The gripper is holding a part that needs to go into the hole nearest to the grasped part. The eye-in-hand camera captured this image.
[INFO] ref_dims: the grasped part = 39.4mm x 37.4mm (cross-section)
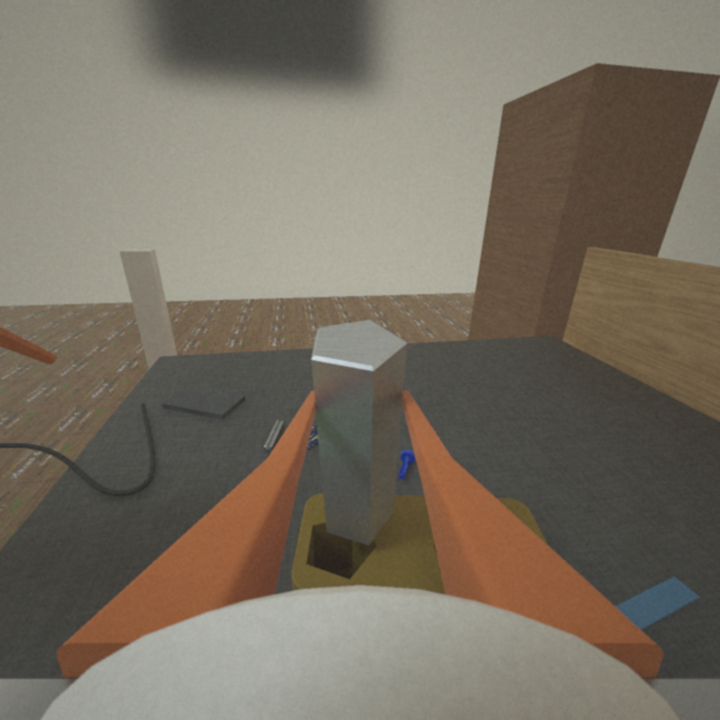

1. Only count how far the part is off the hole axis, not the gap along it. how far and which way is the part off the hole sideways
10 mm right

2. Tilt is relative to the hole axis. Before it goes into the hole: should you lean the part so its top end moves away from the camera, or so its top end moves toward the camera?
away

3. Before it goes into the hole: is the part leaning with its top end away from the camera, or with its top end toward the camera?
toward

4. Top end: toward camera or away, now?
toward

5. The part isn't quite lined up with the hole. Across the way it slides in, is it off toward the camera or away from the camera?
away

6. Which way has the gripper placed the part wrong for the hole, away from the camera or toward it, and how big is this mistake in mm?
Away from the camera, 13 mm.
